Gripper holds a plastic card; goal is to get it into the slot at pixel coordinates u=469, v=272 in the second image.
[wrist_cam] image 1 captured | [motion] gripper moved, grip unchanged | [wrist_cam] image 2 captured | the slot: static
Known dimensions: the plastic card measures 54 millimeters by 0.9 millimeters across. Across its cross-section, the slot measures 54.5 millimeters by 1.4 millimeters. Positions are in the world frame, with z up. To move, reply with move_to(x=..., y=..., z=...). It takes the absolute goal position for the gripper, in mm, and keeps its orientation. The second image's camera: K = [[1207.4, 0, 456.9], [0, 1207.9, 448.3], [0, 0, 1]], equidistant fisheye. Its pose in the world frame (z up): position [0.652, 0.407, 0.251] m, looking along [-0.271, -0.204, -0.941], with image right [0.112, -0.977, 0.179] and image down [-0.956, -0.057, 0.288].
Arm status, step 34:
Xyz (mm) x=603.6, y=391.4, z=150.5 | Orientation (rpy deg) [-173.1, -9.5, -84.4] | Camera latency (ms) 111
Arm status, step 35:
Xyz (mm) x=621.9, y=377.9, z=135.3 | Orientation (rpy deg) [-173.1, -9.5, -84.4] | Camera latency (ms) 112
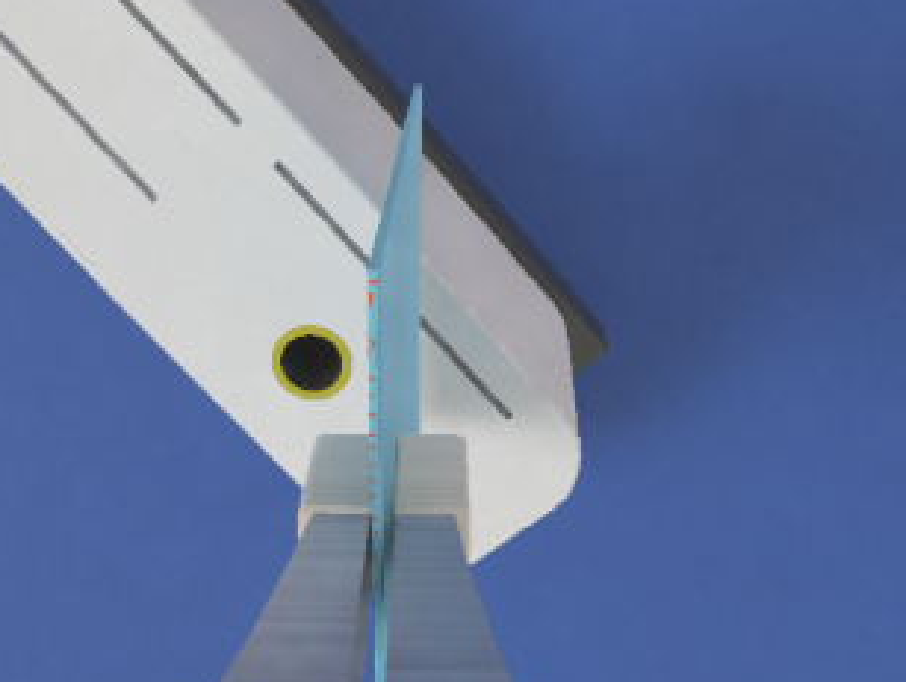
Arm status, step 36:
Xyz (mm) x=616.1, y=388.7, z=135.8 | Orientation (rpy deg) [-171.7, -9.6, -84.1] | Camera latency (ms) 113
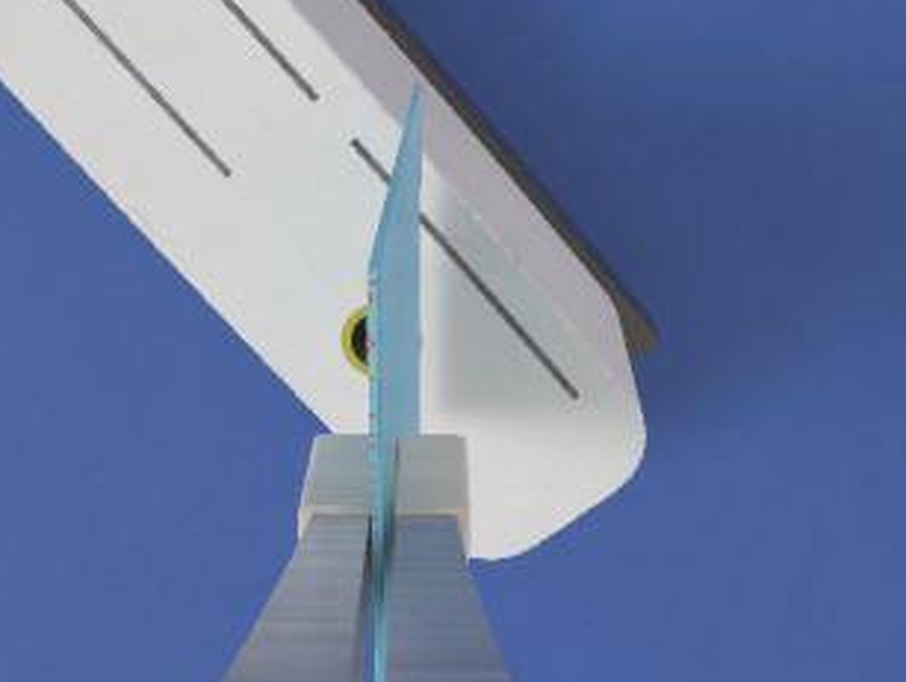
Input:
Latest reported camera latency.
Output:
113 ms
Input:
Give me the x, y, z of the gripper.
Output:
x=616.1, y=388.7, z=135.8
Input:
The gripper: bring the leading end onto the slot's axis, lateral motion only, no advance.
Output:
move_to(x=613.8, y=380.9, z=136.8)
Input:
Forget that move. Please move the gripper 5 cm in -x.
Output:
move_to(x=566.1, y=388.7, z=135.8)
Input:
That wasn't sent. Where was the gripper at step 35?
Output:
x=621.9, y=377.9, z=135.3
